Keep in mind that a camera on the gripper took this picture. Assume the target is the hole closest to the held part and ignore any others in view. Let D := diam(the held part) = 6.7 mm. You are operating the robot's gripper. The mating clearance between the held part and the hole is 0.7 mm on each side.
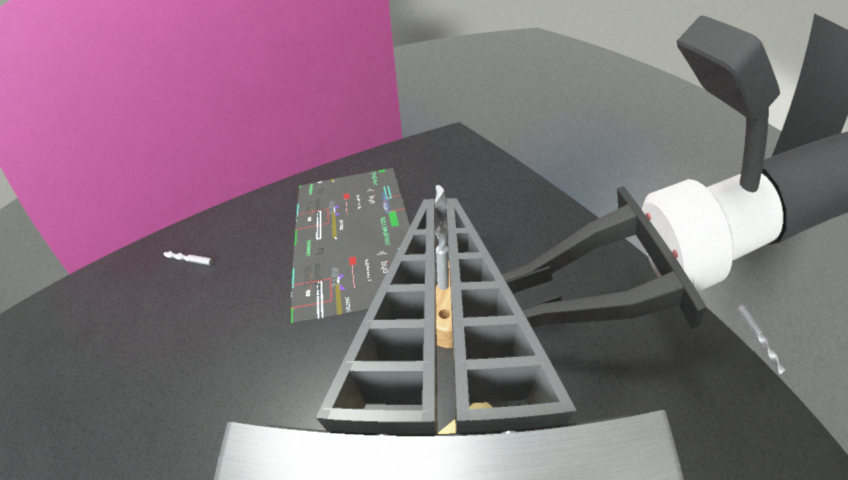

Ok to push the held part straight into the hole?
Yes. It's lined up and straight, so guide it straight in.
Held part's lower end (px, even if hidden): (443, 286)
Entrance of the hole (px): (444, 314)
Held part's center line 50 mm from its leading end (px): (441, 222)
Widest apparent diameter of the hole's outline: 12 px
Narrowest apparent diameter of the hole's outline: 10 px
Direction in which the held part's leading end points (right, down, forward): [0.06, 0.73, 0.68]
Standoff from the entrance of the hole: 27.6 mm
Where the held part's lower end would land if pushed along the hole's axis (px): (444, 313)
